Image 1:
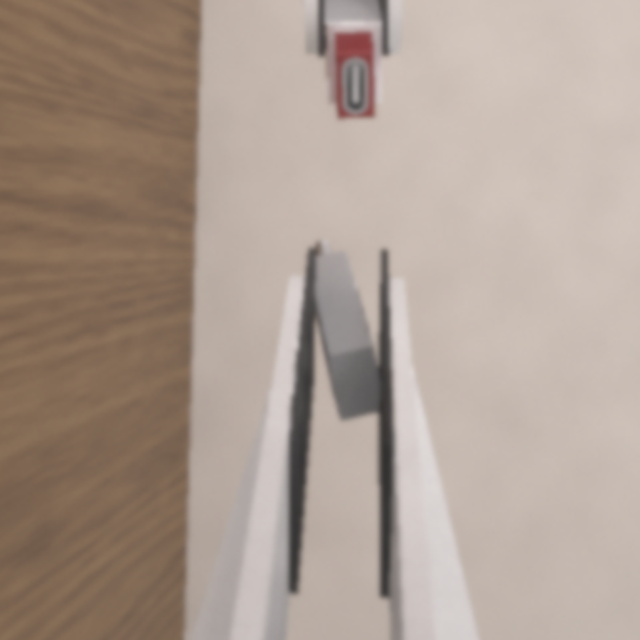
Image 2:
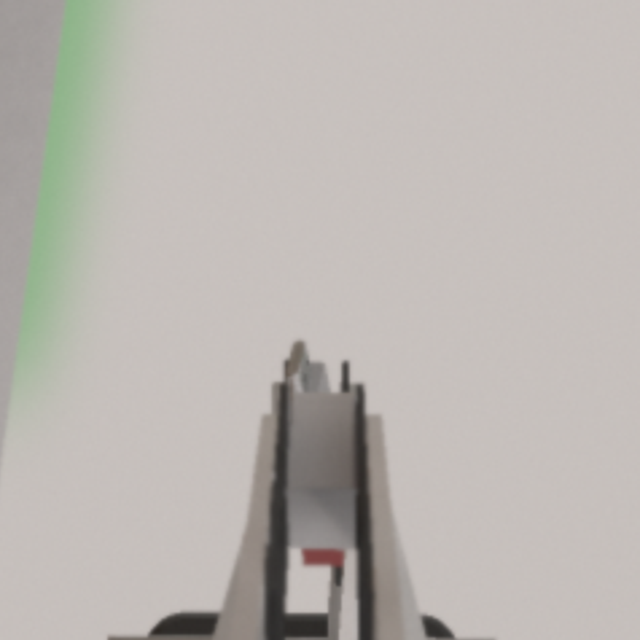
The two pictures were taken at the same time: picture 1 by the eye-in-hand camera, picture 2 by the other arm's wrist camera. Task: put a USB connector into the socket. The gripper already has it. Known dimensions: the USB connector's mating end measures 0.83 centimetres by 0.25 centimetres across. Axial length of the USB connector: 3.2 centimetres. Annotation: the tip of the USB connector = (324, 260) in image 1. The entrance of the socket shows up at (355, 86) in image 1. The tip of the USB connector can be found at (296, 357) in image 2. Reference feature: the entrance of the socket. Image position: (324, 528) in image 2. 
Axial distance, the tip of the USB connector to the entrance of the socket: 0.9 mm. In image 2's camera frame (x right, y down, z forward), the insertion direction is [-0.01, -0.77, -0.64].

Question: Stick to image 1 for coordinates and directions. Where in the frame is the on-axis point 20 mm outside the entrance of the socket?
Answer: (360, 151)
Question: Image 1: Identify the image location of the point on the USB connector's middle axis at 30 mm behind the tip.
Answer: (353, 373)
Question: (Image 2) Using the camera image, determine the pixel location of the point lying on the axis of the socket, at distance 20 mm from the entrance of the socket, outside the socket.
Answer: (325, 592)
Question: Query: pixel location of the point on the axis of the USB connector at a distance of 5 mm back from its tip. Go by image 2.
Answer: (300, 376)
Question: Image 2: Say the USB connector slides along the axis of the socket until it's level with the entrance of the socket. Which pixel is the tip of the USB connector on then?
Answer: (295, 354)
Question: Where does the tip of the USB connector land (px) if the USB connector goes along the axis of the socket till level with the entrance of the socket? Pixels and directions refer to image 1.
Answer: (324, 256)
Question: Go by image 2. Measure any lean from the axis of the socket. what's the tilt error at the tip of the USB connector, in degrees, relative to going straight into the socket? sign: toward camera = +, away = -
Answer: -6°
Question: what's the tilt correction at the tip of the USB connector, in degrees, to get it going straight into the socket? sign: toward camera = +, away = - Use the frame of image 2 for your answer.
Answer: +6°
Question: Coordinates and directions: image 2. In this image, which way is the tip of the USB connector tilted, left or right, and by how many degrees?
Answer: Left, 7 degrees
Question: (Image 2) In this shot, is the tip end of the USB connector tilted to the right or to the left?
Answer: It's tilted to the left.
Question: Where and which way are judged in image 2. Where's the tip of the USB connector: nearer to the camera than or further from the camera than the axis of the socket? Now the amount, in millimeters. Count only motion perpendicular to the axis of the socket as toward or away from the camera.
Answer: further, 32.3 mm
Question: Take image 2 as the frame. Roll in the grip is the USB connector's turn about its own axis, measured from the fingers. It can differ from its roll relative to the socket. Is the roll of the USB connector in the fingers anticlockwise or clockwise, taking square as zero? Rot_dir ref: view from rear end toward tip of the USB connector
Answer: anticlockwise
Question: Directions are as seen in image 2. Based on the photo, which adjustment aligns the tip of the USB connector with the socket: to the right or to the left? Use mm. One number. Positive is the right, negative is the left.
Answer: 3.6
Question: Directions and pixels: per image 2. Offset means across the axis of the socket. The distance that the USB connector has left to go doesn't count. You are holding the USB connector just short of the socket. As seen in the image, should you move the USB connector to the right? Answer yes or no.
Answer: Yes
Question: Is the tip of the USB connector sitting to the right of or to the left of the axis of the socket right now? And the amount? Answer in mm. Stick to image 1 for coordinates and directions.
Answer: left, 6.1 mm
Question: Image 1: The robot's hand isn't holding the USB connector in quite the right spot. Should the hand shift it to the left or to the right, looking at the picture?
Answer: It should shift it to the right.
